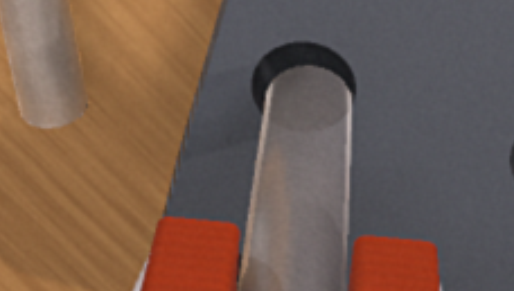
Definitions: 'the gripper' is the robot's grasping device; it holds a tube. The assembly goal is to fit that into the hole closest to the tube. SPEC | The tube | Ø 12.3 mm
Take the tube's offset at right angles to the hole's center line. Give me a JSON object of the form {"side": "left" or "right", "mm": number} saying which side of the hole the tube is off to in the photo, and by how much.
{"side": "right", "mm": 1.0}
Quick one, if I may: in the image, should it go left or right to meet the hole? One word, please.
left
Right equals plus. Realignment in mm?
-1.0 mm
